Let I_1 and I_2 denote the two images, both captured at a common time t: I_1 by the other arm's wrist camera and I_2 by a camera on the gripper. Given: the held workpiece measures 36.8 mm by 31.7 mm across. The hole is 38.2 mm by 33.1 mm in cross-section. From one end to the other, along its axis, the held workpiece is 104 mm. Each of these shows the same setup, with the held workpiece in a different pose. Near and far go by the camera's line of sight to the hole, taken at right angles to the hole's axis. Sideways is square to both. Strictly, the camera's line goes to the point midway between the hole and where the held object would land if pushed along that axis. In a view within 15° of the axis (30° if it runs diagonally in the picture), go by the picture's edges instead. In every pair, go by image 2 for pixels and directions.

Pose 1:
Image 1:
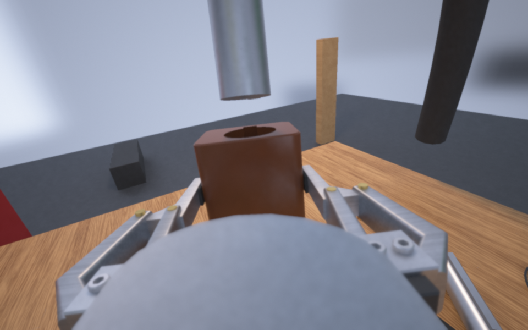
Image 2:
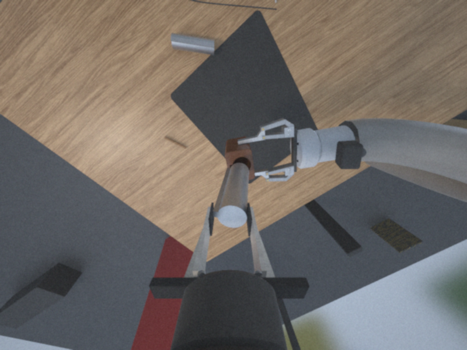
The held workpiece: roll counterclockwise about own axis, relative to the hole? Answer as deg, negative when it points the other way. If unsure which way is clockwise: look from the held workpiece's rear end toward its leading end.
-16
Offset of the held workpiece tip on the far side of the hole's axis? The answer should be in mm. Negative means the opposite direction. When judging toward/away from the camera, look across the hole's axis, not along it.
0.4
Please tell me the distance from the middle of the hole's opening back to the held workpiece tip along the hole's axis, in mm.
20.7 mm

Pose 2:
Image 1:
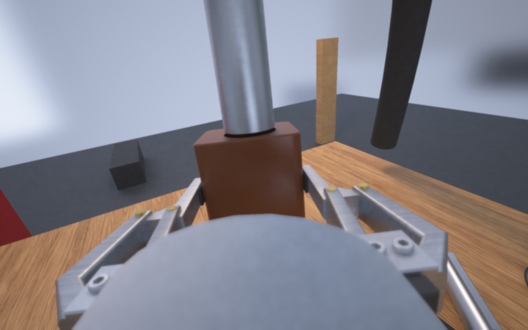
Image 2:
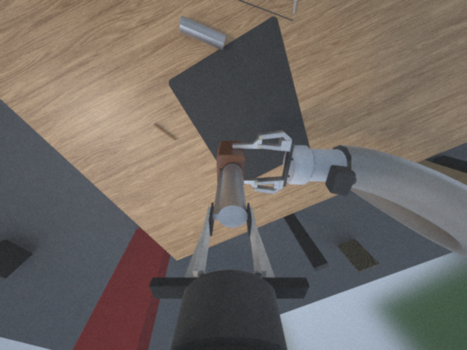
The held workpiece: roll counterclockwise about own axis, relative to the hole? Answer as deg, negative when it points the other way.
0
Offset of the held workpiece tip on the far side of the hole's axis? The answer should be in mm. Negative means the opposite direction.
0.0
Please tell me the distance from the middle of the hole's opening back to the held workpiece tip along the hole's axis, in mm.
2.1 mm

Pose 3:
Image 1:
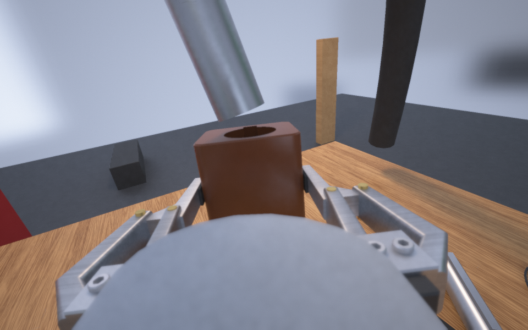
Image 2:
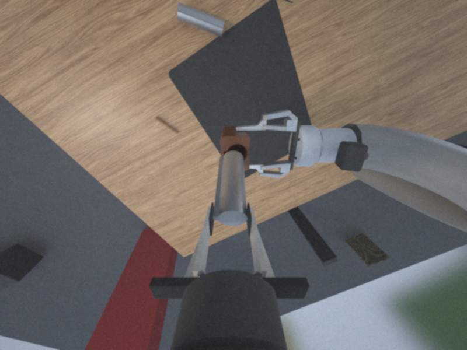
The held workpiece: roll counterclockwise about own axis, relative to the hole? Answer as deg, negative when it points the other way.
-3
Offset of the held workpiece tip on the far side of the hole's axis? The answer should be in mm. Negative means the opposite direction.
3.8
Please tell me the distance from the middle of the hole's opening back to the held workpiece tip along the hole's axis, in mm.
11.9 mm

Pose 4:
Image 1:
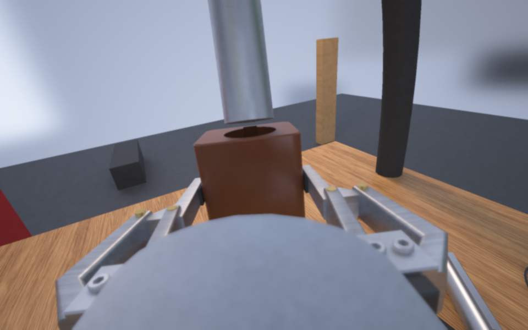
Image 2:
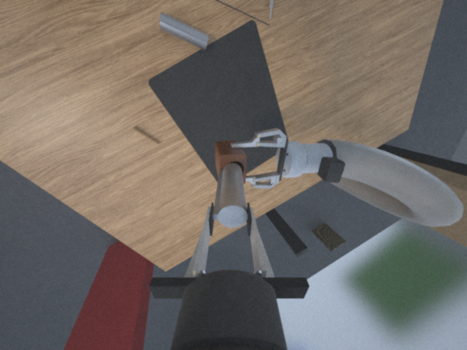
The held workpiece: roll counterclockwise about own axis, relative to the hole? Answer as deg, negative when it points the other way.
1
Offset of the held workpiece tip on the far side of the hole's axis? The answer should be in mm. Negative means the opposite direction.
-2.3
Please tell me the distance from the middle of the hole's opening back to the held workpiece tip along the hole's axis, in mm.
6.0 mm
